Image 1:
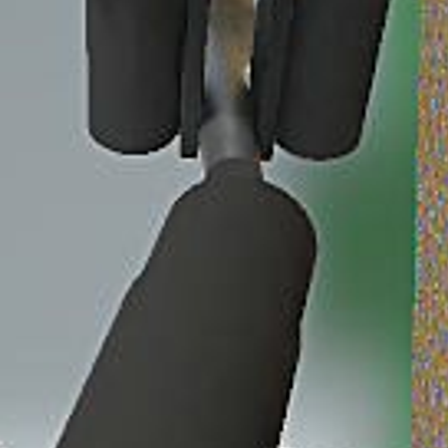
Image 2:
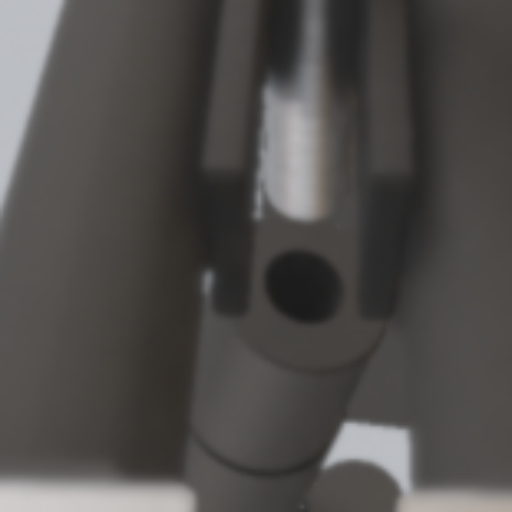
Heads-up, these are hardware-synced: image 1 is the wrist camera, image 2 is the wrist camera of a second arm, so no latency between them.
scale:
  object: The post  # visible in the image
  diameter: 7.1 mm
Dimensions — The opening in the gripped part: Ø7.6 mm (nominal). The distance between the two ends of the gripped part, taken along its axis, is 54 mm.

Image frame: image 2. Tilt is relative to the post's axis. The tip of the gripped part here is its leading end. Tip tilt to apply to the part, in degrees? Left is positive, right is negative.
+14°
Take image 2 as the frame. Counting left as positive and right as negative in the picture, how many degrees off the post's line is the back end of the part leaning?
14°
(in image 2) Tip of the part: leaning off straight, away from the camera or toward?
Toward
